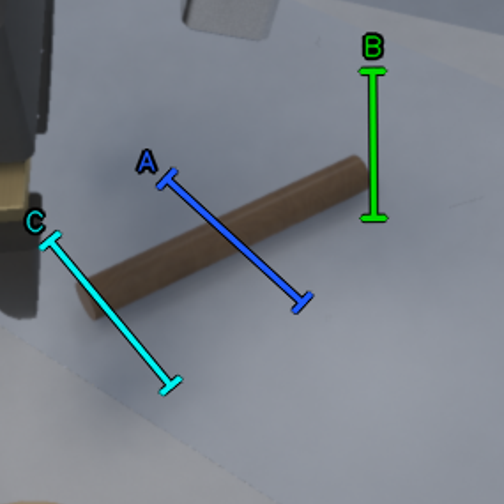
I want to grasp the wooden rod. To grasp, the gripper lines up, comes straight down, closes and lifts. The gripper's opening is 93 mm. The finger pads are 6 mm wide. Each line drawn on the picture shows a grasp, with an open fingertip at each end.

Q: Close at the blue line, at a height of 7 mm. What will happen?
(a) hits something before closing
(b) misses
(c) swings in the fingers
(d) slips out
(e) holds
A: e
